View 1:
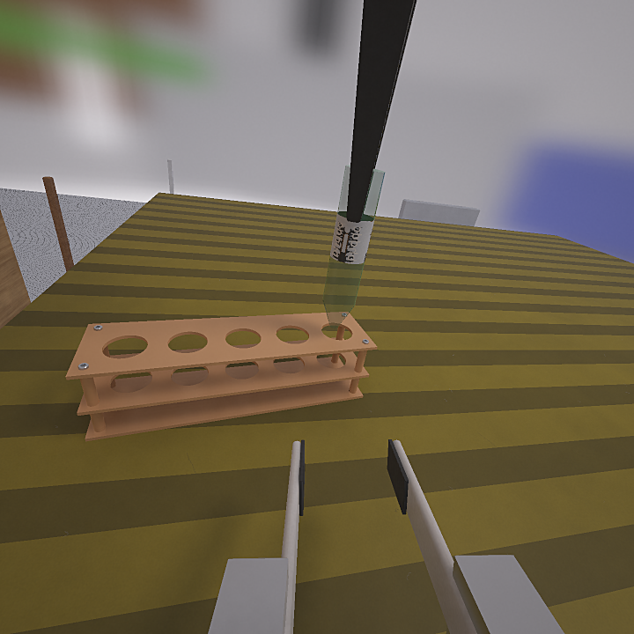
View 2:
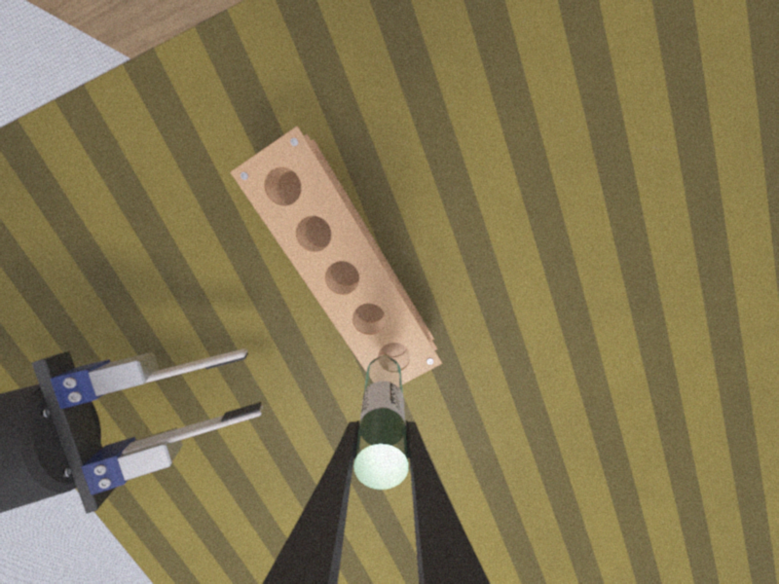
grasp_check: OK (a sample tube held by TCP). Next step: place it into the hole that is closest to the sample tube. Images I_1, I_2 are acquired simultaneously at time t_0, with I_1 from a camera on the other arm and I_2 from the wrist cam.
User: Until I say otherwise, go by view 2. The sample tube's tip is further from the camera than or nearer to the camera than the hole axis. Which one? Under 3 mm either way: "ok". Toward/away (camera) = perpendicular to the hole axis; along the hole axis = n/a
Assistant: ok

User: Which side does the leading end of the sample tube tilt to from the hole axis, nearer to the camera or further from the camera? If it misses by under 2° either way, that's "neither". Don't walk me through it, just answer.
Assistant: neither
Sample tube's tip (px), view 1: (333, 326)
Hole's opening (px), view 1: (336, 331)
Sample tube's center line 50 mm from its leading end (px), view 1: (349, 247)
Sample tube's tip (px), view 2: (384, 358)
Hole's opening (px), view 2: (393, 357)
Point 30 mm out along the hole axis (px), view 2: (394, 381)
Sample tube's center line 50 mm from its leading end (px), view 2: (383, 405)
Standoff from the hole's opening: 6 mm
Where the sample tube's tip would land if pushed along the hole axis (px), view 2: (384, 354)
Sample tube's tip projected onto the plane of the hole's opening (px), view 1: (332, 335)

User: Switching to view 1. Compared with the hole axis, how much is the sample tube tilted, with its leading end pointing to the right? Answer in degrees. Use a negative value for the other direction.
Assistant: 0
